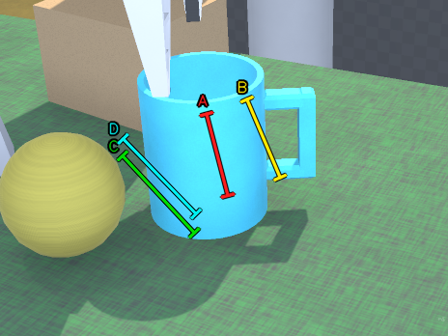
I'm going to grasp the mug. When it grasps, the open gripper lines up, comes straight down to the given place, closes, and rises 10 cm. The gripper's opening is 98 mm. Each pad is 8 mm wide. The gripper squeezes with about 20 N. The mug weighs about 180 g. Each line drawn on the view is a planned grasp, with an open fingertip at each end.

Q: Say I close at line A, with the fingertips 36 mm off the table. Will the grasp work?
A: Yes
